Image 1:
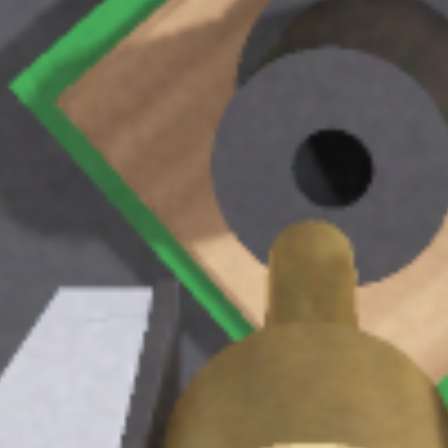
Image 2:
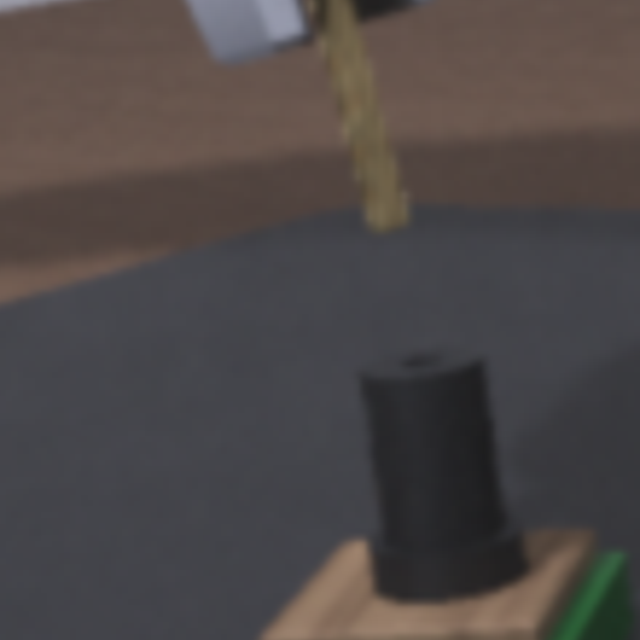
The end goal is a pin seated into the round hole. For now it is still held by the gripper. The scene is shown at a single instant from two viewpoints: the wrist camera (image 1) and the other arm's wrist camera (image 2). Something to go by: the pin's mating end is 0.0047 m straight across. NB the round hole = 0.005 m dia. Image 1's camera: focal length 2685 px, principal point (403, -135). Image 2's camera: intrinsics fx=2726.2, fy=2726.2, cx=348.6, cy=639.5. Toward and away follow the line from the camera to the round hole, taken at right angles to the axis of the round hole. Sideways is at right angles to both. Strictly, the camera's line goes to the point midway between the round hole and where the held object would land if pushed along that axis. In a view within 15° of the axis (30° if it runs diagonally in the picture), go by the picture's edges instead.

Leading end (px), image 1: (311, 260)
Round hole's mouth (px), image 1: (332, 168)
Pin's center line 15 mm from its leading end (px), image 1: (311, 345)
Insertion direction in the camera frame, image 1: [0.10, -0.13, 0.99]
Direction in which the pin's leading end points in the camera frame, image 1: [-0.03, -0.13, 0.99]
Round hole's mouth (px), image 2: (421, 362)
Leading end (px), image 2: (390, 226)
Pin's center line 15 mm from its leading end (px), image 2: (357, 102)
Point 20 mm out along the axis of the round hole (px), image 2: (398, 193)
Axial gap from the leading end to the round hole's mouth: 16 mm
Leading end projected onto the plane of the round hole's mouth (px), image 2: (409, 362)
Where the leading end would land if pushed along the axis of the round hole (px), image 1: (347, 187)

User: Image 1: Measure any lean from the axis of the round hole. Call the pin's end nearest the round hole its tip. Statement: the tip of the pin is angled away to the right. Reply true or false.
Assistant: false

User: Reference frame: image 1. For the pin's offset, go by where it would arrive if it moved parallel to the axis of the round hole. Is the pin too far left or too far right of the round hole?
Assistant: right

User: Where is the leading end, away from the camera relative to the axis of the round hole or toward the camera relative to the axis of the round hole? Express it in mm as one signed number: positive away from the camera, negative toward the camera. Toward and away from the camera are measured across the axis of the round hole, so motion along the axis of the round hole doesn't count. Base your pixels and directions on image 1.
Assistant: +1

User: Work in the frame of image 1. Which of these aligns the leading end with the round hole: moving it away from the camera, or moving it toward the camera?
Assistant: Toward

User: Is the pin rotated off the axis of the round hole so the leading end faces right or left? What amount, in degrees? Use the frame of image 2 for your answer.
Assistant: 7 degrees right

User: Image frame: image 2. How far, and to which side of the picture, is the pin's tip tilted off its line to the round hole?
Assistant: 7° to the right

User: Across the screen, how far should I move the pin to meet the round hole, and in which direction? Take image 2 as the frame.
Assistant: 1 mm to the right

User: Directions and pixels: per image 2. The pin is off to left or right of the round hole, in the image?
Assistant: Left
